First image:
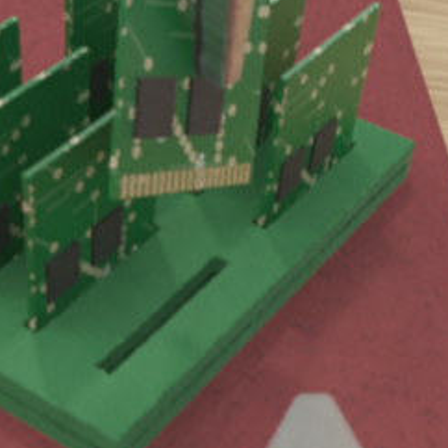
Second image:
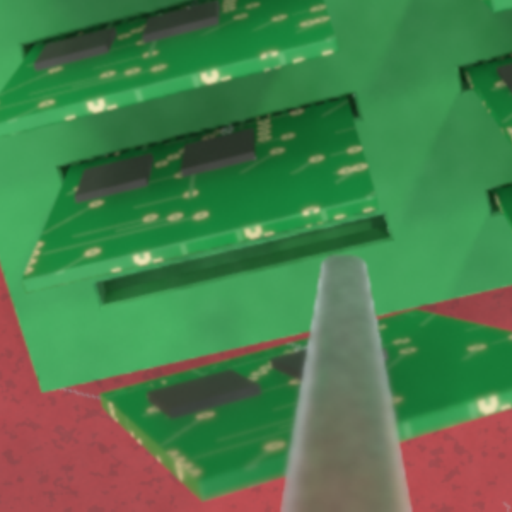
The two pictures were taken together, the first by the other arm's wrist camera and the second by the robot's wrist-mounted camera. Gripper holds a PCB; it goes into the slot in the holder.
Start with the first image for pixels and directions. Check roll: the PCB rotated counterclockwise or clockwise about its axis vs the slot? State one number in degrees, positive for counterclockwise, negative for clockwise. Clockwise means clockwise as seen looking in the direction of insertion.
-6

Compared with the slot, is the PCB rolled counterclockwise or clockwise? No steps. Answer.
clockwise

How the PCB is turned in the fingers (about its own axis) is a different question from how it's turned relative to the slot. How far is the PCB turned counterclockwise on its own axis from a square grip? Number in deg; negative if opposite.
4

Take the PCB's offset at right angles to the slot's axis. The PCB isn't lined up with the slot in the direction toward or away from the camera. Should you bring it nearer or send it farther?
Nearer

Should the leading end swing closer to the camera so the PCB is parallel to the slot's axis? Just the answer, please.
no

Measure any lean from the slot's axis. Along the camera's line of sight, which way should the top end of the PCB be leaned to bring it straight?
Toward the camera

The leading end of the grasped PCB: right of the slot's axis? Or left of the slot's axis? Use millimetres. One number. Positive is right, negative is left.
2
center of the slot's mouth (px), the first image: [165, 310]
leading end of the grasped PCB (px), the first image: [185, 191]
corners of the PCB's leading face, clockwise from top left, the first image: [109, 199], [244, 182], [250, 183], [116, 201]
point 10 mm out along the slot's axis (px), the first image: [168, 272]
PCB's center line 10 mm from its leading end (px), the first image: [189, 134]
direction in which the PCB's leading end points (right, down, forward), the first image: [-0.08, 0.92, 0.38]
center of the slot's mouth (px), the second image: [241, 261]
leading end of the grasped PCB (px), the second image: [265, 356]
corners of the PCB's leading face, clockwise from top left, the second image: [100, 392], [414, 309], [417, 322], [103, 407]
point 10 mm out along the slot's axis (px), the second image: [241, 293]
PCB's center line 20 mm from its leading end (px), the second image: [330, 384]
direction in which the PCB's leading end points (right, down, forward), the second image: [-0.26, 0.15, 0.95]
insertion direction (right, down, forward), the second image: [0.05, -0.20, 0.98]
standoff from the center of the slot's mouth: 27 mm
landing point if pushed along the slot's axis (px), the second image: [261, 258]
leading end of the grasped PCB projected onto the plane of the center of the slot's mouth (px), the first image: [175, 303]

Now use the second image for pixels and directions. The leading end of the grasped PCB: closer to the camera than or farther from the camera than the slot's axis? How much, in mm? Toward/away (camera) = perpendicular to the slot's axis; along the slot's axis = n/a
0 mm
